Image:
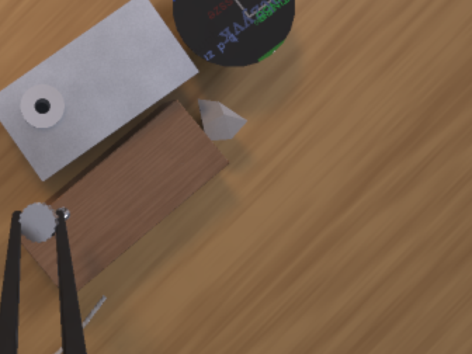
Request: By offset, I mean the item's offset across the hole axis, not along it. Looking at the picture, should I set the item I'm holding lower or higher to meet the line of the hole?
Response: higher

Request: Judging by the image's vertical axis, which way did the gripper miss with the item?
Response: Down

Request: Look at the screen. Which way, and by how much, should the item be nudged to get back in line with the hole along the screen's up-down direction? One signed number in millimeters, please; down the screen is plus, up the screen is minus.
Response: -41.0 mm

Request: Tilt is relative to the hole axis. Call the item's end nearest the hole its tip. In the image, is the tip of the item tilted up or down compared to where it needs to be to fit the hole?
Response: down

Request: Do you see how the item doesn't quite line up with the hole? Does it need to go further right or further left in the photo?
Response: It needs to go further left.

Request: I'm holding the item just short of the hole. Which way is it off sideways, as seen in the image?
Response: Right.

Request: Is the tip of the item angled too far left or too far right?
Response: Too far right

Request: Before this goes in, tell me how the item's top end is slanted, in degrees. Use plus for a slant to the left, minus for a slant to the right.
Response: +19°
